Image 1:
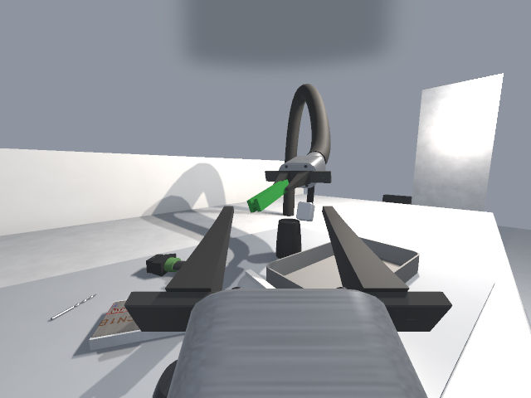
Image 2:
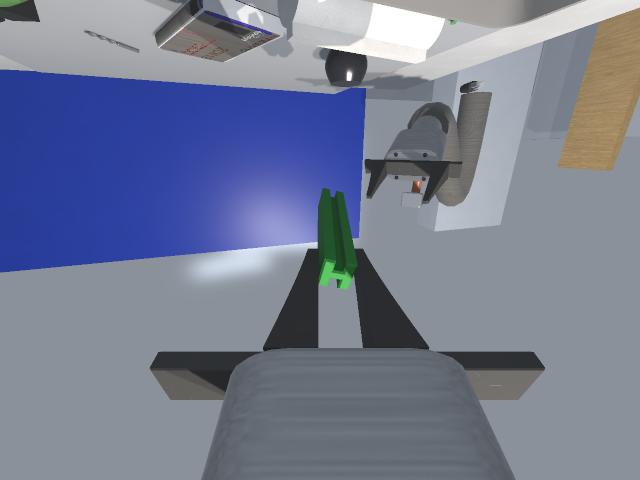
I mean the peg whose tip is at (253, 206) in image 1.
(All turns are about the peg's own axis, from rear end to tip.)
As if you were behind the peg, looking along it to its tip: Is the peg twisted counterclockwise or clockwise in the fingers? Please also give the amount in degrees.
14 degrees clockwise
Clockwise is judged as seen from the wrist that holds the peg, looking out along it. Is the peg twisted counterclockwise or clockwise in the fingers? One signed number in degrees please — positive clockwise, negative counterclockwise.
14
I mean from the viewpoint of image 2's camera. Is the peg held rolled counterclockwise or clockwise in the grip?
clockwise
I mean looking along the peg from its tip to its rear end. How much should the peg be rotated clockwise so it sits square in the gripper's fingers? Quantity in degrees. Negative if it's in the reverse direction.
14
